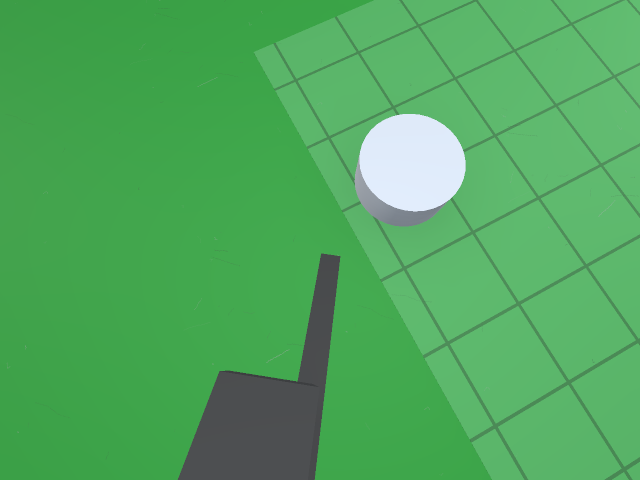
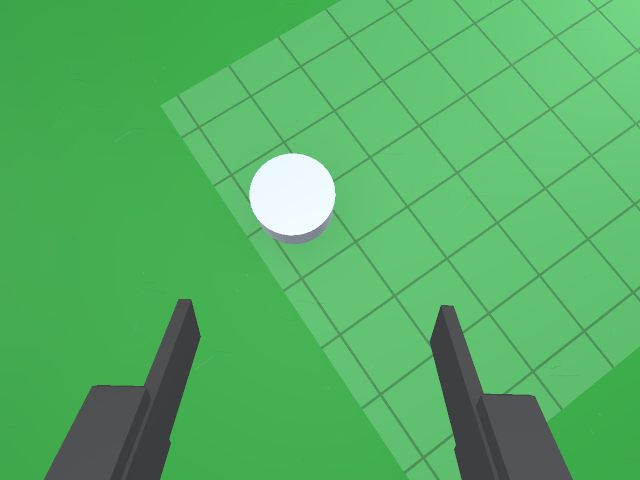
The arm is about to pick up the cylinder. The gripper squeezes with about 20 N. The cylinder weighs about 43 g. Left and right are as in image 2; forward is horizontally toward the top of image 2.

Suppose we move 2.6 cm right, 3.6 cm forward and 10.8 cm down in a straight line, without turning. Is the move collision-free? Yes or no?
No
